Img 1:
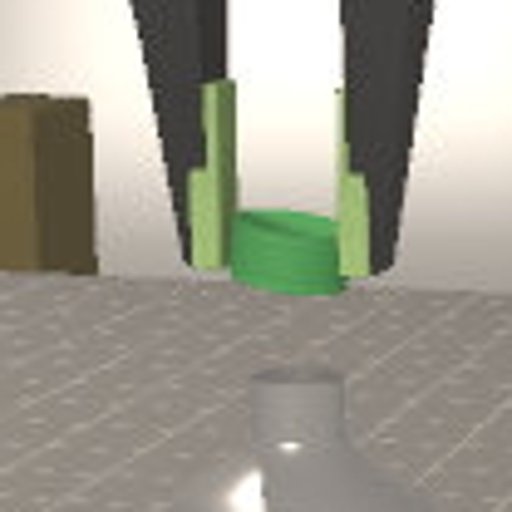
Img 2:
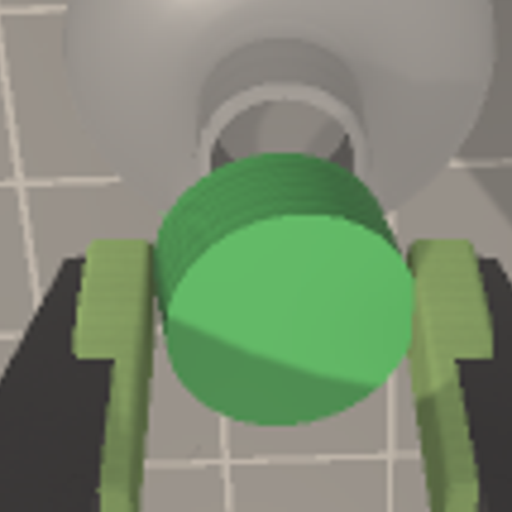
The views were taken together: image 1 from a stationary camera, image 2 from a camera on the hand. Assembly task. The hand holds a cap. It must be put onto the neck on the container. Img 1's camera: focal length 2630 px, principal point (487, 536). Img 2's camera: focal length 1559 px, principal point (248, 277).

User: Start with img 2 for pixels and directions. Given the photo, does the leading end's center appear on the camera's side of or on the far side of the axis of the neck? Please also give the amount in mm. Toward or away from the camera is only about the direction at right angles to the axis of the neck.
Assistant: 0 mm
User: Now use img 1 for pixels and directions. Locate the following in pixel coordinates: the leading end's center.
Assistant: (287, 281)
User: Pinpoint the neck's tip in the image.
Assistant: (296, 374)
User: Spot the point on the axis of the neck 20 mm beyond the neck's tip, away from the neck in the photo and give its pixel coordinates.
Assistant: (294, 283)
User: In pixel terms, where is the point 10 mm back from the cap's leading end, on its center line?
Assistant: (293, 235)
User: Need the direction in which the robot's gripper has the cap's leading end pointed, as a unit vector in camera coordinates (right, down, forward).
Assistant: [-0.15, 0.94, 0.30]
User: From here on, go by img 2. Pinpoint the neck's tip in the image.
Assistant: (282, 164)
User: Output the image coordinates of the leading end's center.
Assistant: (271, 257)
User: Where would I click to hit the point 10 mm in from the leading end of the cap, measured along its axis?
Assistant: (287, 309)
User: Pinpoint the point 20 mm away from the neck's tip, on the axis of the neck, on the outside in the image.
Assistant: (286, 254)
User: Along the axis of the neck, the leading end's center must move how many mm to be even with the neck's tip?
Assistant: 20 mm
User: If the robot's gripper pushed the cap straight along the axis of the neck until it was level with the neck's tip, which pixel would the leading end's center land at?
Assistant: (269, 164)
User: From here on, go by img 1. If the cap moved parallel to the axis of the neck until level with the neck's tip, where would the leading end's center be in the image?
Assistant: (289, 374)
